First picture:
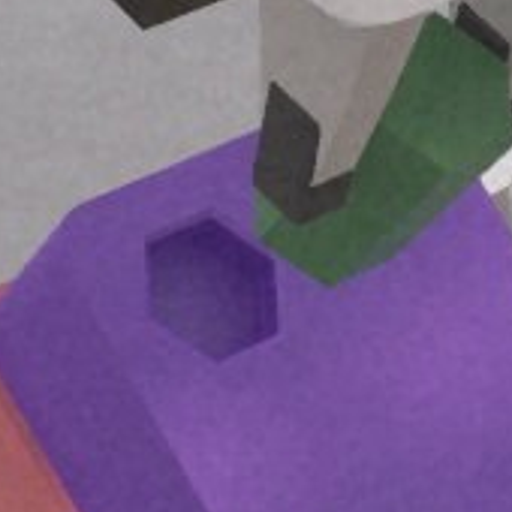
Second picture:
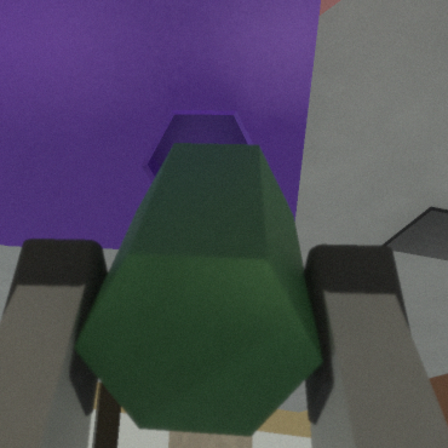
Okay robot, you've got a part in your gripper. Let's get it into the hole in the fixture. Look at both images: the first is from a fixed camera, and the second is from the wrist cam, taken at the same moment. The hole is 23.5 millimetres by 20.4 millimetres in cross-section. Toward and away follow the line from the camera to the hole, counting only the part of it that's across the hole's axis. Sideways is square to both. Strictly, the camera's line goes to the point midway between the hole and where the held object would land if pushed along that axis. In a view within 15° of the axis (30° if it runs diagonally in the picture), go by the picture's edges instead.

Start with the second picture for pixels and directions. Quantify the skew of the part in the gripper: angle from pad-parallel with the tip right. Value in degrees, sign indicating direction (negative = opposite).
+2
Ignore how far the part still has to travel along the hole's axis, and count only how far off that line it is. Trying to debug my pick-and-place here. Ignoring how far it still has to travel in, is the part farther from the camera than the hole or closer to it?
Closer
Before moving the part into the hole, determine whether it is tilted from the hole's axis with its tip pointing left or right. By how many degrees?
right, 2°
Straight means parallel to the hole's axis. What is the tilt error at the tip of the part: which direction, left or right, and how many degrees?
Right, 2°
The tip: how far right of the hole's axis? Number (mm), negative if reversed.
+2.6
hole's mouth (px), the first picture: x=216, y=286
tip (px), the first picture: x=321, y=212
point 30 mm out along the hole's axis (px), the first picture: x=299, y=200
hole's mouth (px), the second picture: x=202, y=166
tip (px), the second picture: x=214, y=212
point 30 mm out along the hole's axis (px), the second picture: x=196, y=221
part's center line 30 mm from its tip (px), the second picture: x=199, y=326
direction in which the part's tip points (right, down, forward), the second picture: [0.10, -0.54, 0.83]
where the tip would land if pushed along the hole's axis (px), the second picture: x=217, y=146
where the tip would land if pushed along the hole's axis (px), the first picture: x=215, y=318
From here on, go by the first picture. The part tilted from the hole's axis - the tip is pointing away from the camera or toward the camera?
toward
